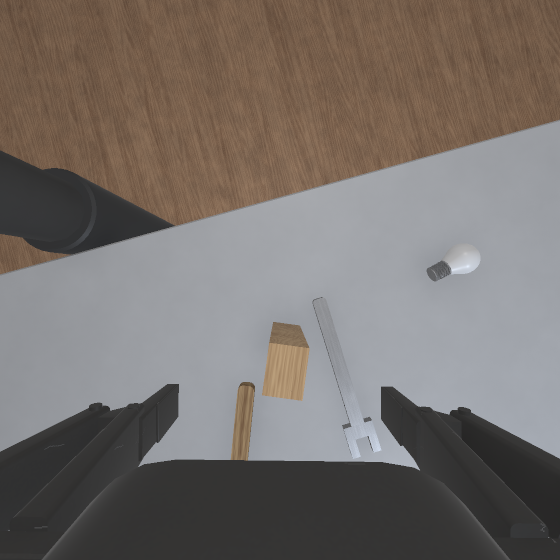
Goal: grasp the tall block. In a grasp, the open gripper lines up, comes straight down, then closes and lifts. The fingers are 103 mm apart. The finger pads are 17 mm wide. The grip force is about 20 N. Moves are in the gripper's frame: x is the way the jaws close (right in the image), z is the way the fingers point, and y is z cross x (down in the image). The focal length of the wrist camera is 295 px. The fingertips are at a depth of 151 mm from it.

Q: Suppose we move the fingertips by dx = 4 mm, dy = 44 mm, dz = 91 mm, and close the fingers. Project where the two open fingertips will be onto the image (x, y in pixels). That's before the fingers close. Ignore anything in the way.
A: [222, 409] and [348, 410]

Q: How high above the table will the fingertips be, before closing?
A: 89 mm

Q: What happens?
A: The fingers miss it, and close on air.

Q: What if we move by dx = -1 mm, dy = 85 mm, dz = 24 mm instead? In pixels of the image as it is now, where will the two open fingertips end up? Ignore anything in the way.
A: [188, 527] and [363, 530]

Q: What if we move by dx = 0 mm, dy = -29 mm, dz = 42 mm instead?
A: [201, 329] and [359, 331]

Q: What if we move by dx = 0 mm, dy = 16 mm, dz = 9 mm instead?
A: [184, 423] and [374, 425]

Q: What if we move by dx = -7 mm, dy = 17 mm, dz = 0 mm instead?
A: [164, 434] and [366, 436]

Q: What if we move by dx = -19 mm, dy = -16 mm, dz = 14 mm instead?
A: [154, 361] and [338, 363]

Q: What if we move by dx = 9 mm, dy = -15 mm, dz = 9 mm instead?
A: [201, 365] and [392, 367]

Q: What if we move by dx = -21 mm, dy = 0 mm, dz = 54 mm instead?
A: [176, 368] and [324, 370]

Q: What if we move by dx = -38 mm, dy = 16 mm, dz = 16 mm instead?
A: [121, 417] and [303, 419]
